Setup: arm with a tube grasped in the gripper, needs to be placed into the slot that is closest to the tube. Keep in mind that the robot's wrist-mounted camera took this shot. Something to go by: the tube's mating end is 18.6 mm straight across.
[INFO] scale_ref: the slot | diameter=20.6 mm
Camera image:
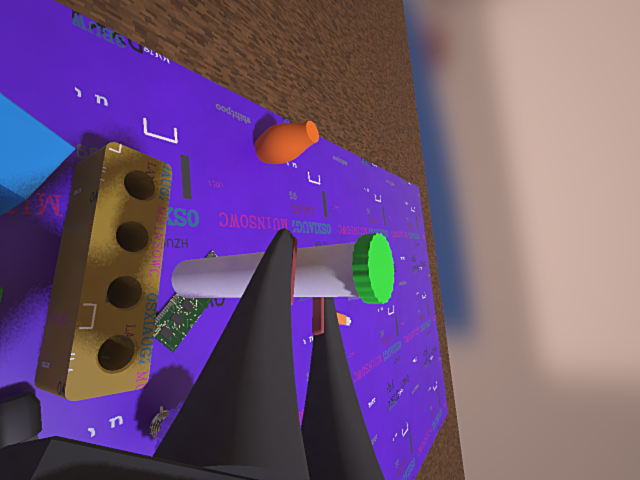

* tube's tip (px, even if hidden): (187, 278)
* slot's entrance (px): (126, 292)
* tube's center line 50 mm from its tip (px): (264, 274)
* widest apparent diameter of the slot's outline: 36 px
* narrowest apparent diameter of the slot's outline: 32 px
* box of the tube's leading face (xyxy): [172, 262, 202, 296]
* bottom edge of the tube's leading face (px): (188, 295)
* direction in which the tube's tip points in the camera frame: [-0.85, 0.10, 0.52]
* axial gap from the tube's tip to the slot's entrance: 71.3 mm
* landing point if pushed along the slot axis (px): (119, 286)
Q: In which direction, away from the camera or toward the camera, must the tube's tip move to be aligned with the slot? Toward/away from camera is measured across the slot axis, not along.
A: away
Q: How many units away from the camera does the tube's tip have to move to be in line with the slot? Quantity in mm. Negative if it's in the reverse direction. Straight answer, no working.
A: 4.2
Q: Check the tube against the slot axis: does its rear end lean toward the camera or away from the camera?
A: away
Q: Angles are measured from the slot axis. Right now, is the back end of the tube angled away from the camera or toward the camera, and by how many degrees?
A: Away from the camera, 2 degrees
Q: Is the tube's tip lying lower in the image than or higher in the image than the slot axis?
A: higher
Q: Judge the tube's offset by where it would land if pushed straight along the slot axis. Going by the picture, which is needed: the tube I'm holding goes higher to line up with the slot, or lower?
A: lower
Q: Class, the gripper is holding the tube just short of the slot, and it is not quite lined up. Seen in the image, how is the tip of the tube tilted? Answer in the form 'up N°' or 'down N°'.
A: up 2°
